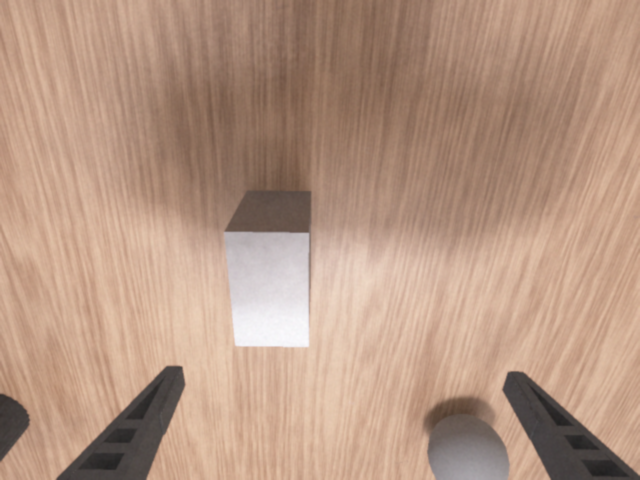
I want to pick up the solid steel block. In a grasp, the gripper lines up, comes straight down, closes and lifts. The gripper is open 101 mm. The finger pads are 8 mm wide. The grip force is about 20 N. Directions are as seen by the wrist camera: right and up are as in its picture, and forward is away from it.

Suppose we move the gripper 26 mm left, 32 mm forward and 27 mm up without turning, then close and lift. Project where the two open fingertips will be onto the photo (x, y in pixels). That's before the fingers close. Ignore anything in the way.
[148, 278] and [401, 283]

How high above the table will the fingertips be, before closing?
37 mm

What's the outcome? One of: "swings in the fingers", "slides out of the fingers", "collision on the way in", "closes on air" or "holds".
holds

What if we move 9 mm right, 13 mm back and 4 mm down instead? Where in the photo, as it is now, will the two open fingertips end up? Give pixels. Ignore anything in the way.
[200, 405] and [558, 411]

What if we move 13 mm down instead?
[184, 415] and [504, 420]
